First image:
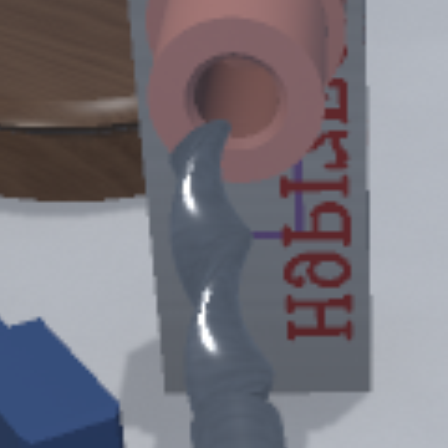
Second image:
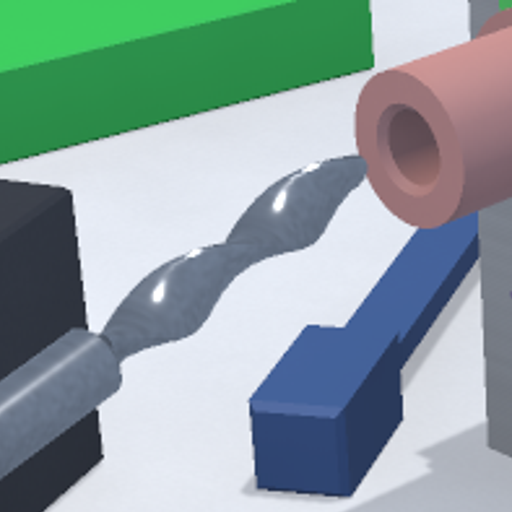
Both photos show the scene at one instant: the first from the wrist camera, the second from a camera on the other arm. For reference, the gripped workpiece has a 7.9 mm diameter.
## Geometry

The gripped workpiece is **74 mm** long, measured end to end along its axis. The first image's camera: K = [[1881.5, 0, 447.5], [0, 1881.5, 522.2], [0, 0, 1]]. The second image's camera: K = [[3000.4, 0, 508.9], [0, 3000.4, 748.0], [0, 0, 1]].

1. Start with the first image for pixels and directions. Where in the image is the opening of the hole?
(236, 102)
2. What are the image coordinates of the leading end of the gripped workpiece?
(199, 144)
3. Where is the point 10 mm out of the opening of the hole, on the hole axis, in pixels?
(230, 144)
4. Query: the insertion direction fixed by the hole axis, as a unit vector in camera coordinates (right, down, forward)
[-0.03, -0.59, 0.80]
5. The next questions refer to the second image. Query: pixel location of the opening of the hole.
(408, 150)
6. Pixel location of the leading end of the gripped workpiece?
(348, 173)
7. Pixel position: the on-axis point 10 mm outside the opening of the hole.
(340, 175)
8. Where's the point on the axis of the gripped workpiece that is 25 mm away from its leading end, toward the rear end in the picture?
(200, 282)
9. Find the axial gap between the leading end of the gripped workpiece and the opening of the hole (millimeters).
6.0
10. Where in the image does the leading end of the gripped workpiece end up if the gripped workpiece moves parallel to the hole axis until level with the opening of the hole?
(388, 158)
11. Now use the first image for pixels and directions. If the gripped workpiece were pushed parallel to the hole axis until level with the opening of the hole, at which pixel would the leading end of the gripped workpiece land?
(203, 119)
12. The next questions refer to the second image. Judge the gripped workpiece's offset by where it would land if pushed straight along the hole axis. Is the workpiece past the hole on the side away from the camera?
Yes
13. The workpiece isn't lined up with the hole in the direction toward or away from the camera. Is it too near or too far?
Too far
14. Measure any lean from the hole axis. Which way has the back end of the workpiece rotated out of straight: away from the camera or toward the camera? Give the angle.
Toward the camera, 2°
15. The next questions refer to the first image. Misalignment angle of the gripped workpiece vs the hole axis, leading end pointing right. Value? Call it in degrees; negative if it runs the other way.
-9
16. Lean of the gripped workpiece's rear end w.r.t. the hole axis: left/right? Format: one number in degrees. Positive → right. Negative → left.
+9
